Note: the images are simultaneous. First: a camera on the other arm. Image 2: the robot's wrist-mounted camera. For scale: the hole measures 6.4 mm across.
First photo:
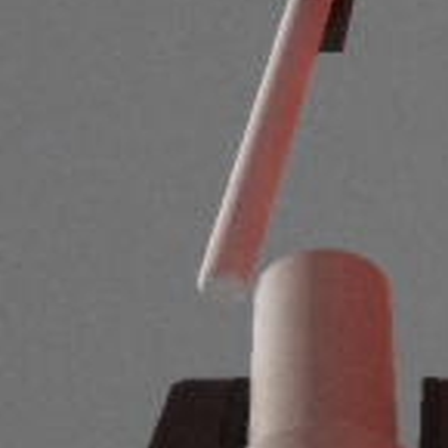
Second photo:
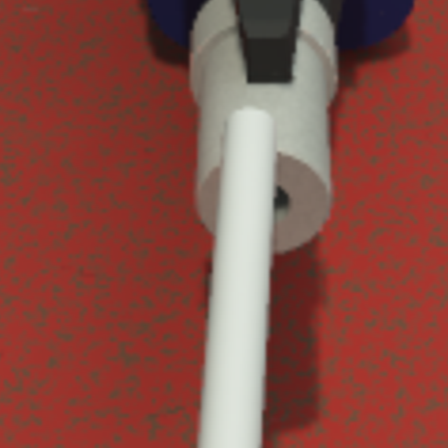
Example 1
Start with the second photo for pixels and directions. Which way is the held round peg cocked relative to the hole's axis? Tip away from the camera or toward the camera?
toward
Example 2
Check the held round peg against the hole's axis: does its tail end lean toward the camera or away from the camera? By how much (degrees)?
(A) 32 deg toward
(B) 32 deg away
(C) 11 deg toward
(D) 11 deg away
D
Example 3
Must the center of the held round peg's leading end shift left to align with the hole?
no
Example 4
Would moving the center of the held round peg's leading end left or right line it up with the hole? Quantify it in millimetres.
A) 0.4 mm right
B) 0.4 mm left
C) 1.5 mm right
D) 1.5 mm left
C
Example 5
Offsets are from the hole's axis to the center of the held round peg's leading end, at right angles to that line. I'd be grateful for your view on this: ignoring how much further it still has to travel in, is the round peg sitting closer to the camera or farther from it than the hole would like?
closer
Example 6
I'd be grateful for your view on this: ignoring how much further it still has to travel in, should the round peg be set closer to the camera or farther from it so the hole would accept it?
farther
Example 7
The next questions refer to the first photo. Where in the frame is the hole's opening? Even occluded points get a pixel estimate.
(323, 293)
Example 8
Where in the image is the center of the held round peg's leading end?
(221, 290)
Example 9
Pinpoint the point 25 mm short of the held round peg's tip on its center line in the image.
(266, 143)
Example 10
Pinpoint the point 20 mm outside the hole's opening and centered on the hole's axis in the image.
(322, 178)
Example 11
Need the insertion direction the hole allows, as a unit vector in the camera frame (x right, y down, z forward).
[0.08, 0.68, -0.73]
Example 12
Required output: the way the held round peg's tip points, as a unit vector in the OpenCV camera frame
[-0.11, 0.72, -0.69]
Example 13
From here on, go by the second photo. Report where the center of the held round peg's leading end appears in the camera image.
(251, 123)
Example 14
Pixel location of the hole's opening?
(263, 203)
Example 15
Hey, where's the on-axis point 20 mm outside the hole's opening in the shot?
(264, 317)
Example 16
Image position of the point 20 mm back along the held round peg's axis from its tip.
(241, 262)
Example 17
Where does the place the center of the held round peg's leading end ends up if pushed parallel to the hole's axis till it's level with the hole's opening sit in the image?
(251, 119)
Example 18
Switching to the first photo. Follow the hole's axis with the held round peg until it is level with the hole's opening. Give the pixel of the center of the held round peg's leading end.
(221, 296)
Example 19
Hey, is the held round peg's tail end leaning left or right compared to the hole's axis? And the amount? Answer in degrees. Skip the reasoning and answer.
right, 11 deg
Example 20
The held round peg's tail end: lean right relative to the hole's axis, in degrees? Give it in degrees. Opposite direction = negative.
11
